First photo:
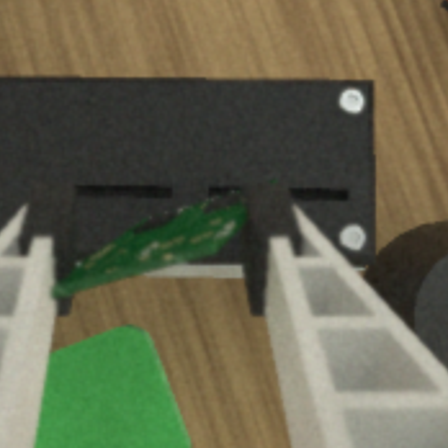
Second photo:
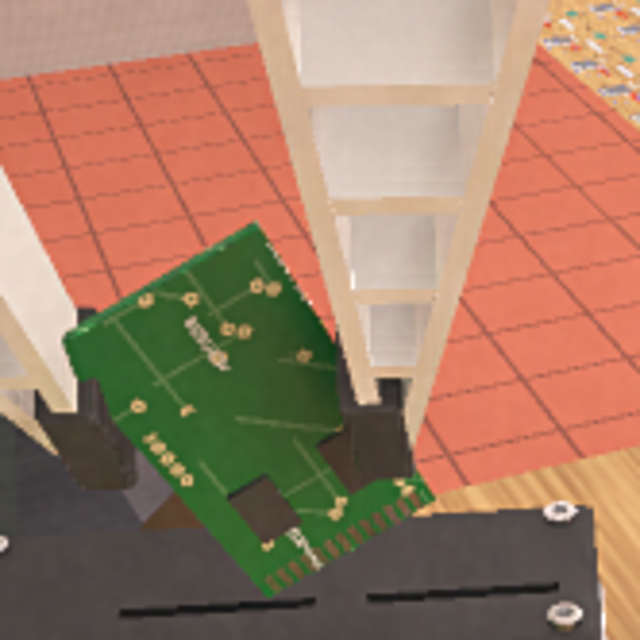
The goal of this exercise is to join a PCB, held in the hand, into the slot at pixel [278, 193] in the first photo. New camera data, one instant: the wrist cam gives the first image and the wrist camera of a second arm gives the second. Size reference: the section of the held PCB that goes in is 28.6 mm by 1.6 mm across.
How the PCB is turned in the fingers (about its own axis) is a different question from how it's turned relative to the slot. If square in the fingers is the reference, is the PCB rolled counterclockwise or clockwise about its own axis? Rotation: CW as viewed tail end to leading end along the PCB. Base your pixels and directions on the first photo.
counterclockwise

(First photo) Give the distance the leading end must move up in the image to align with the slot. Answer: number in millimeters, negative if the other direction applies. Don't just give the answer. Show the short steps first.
Leading end at (209, 203), slot at (278, 193)
Gap along the axis ≈ 11.5 mm
Pushed straight in, it lands at (208, 209)
Its miss has a component of 15.4 px down in the image
Scale that way ≈ 4.66 px/mm
Offset = 15.4 / 4.66 = 3.3 mm
=> 3.3

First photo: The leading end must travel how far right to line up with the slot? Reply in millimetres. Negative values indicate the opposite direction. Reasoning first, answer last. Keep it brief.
Leading end at (209, 203), slot at (278, 193)
Gap along the axis ≈ 11.5 mm
Pushed straight in, it lands at (208, 209)
Its miss has a component of 70.2 px left
Scale that way ≈ 4.71 px/mm
Offset = 70.2 / 4.71 = 14.9 mm
=> 14.9

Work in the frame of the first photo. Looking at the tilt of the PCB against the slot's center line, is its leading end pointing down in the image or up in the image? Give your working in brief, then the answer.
Leading end at (209, 203)
50 mm back along its center line: (125, 272)
If it were straight, that would be at (221, 161)
The difference has a component of 106.6 px down in the image
At about 6.86 px/mm, that's 106.6 / 6.86 = 15.5 mm
Its tail end leans asin(15.5 / 50) = 18° that way, so its leading end points up in the image
=> up

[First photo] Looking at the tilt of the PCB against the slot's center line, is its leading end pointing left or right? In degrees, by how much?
right, 16°

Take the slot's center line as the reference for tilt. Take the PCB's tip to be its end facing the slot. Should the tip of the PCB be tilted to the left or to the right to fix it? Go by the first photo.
The tip should be tilted to the left.

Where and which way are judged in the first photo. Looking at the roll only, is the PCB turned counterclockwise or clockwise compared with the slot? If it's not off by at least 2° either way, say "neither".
counterclockwise

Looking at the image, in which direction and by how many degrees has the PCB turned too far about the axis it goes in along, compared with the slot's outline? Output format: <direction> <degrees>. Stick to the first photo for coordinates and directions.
counterclockwise 18
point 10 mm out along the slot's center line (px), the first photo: (283, 187)
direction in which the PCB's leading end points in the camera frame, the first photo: [0.31, -0.20, 0.93]
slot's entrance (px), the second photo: (463, 593)
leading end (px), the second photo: (351, 546)
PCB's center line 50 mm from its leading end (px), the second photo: (158, 291)
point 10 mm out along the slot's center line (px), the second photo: (454, 536)
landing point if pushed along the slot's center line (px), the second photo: (364, 612)

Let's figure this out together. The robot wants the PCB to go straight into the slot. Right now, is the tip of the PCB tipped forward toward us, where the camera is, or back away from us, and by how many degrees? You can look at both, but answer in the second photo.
Back away from us, 17 degrees.

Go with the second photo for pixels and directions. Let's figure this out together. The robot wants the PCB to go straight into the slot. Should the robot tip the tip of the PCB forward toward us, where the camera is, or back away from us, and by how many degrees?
Forward toward us, 17 degrees.
